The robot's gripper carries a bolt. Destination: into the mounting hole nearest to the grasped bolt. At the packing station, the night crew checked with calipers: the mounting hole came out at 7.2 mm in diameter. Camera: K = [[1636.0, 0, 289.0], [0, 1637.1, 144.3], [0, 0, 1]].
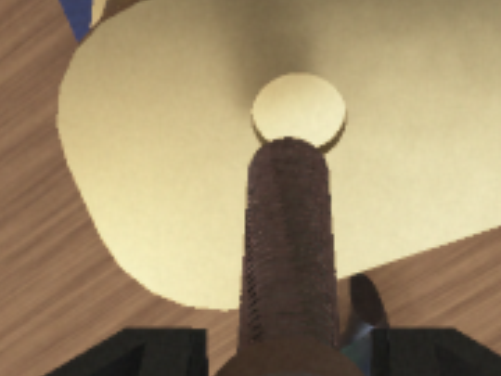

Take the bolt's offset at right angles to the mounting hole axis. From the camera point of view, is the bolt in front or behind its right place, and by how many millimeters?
Behind, 1 mm
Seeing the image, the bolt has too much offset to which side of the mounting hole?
The left
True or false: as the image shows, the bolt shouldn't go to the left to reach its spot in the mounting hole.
True
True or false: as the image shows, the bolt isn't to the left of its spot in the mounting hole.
False
